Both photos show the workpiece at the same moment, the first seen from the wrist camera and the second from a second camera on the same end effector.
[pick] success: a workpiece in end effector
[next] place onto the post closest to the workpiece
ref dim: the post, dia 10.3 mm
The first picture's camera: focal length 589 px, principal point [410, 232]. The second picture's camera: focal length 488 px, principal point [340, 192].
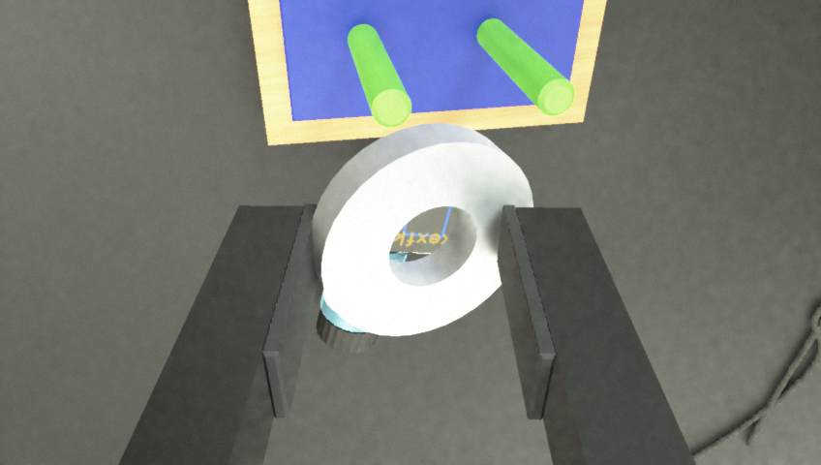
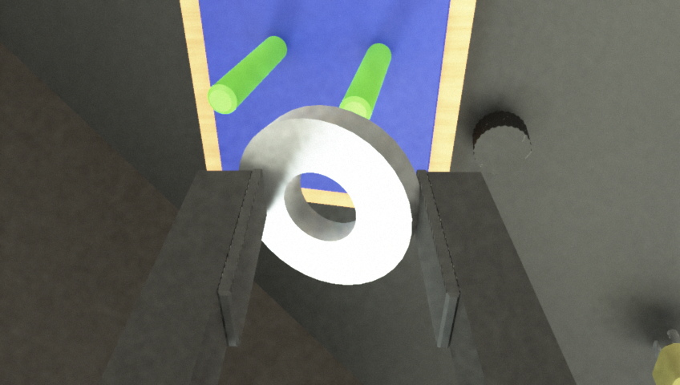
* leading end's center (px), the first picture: [416, 224]
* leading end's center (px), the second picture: [334, 190]
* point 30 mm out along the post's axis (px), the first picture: [416, 167]
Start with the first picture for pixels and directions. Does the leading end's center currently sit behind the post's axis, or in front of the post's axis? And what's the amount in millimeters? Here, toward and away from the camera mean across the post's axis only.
behind, 0.8 mm
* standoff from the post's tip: 47.8 mm
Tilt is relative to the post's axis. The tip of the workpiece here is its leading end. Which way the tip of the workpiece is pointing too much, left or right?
It points too much to the left.
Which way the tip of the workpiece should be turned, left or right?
It should be turned to the right.
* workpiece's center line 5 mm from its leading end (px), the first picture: [427, 239]
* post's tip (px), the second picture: [354, 113]
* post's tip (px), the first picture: [392, 110]
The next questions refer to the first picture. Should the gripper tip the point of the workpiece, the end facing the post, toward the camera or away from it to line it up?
Away from it
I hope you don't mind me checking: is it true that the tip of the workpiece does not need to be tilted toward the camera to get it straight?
Yes
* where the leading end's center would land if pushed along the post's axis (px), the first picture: [378, 119]
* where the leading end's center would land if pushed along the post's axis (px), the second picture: [365, 108]
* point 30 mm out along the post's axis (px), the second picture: [334, 159]
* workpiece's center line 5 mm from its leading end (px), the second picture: [324, 201]
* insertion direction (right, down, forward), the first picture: [-0.19, -0.57, 0.80]
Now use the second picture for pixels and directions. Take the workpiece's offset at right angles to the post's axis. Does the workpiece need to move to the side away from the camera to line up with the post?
Yes
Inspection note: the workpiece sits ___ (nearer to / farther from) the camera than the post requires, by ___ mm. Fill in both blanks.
Nearer to, 3.1 mm
